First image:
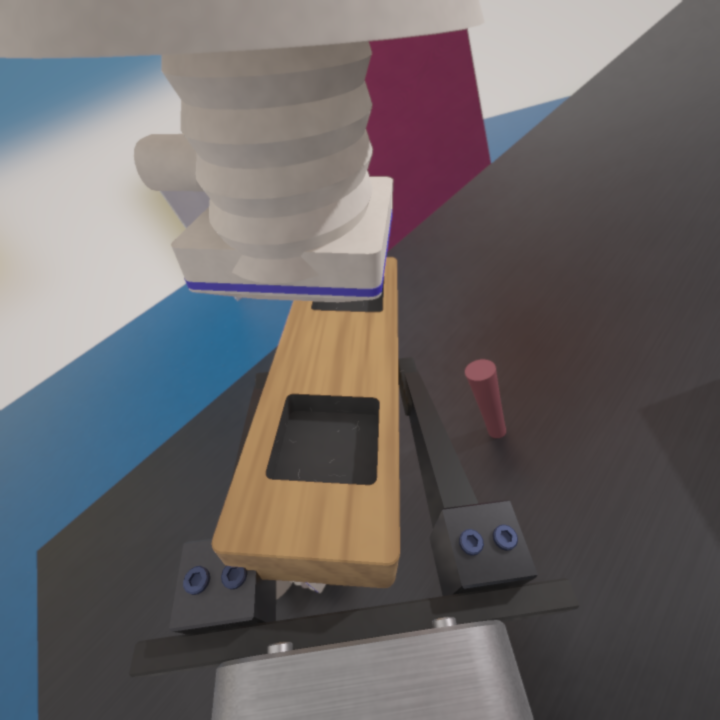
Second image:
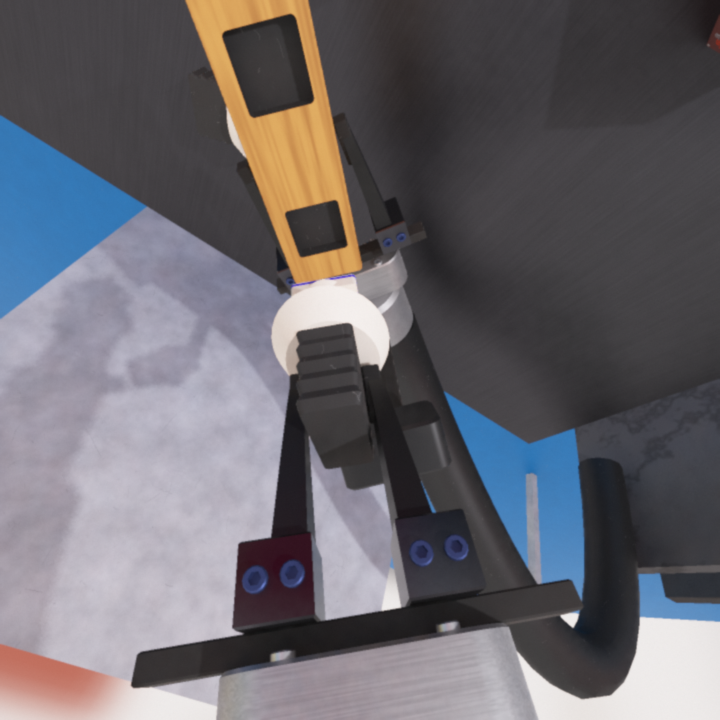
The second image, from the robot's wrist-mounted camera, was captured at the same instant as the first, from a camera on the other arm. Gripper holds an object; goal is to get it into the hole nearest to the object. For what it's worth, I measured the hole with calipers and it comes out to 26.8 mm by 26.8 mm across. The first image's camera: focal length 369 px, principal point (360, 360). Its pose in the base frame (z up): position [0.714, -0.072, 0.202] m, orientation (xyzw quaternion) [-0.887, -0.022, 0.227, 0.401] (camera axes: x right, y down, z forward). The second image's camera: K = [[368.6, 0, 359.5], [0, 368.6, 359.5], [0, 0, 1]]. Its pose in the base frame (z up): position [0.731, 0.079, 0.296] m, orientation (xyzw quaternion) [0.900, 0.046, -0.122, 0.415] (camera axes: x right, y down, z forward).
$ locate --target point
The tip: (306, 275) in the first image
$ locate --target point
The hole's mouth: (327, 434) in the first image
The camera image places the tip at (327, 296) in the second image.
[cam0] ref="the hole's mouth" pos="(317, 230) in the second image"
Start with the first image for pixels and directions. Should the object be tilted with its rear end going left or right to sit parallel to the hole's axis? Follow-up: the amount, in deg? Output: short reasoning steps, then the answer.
Tip at (306, 275)
20 mm back along its center line: (285, 133)
If it were straight, that would be at (289, 133)
The difference has a component of 3.7 px left
At about 8.17 px/mm, that's 3.7 / 8.17 = 0.5 mm
Its rear end leans asin(0.5 / 20) = 1° that way, so its tip points right
Answer: Right, 1 degree
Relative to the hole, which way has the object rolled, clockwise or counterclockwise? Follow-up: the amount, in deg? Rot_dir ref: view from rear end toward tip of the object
Clockwise, 3 degrees
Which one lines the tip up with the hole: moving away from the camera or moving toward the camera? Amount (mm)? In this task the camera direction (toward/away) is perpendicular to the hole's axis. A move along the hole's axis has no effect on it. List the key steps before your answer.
The first image: tip at (306, 275), hole at (327, 434)
The second image: tip at (327, 296), hole at (317, 230)
Let g be the gap along the axis, d the offset away from the first image's camera, and s the offset to the right in the first image
s ≈ -0.2 mm
In the first image it looks 25.4 mm out along the axis: 0.57 g + 0.82 d = 25.4
In the second image it looks 26.9 mm out along the axis: 0.49 g - 0.81 d - 0.32 s = 26.9
Solving: g = 49.3 mm, d = -3.3 mm
Answer: Away, 3.3 mm
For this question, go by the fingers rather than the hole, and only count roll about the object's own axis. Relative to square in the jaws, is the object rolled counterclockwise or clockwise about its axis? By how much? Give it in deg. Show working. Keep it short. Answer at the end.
Across its tip, its midline runs from (265, 274) to (349, 277)
Square in the fingers, that would run from (266, 271) to (348, 279)
So it's rolled about 6° counterclockwise
Answer: Counterclockwise, 6 degrees
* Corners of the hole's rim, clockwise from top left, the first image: (287, 393), (380, 397), (377, 485), (263, 479)
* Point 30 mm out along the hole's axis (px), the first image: (317, 349)
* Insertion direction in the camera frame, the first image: [0.01, 0.72, 0.69]
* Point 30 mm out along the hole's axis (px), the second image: (321, 264)
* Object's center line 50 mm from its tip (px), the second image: (336, 390)
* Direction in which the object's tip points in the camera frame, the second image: [-0.11, -0.76, 0.65]
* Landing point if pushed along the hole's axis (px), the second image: (320, 235)
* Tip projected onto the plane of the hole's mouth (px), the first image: (327, 445)
